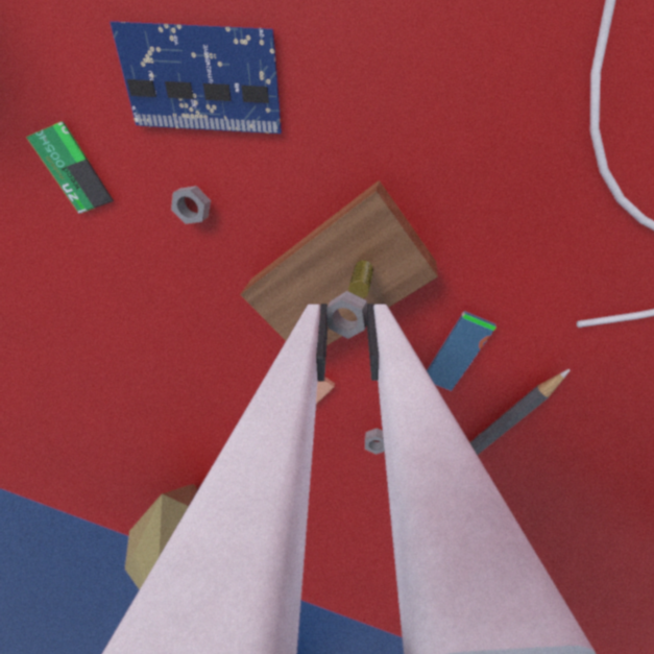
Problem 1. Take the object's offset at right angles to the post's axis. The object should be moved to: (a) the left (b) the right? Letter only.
b

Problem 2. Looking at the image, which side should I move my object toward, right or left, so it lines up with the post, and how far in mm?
Right, 1.1 mm

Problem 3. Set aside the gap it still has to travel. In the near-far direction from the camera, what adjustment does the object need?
Move it nearer the camera.

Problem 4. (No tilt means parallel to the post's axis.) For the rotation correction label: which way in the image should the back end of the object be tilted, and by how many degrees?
Right, 9°
